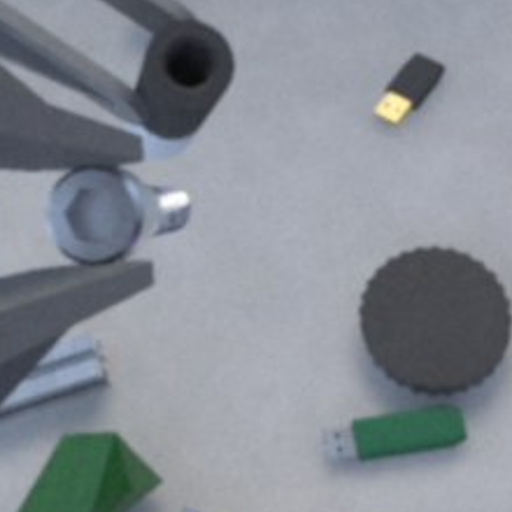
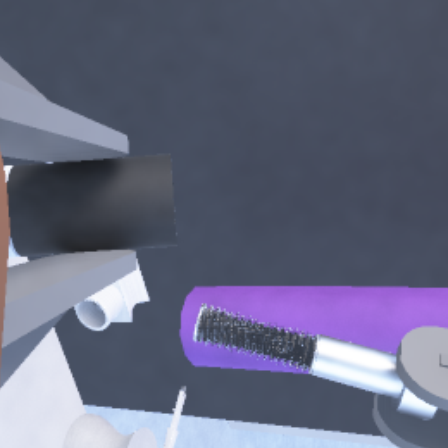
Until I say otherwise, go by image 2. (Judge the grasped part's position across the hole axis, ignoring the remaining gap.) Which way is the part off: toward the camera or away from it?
Away from the camera, 18 mm.
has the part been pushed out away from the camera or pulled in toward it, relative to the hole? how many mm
pushed out away from the camera, 18 mm
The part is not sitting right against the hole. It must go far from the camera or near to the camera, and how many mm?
Near to the camera, by 18 mm.
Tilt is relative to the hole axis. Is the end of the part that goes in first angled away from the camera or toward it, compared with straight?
away
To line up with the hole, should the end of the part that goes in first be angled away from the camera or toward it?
toward
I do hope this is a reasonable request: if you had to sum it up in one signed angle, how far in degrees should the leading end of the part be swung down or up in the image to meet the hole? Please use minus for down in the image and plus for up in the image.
-18°
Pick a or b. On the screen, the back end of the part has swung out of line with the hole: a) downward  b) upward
a
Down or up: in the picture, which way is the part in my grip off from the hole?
down
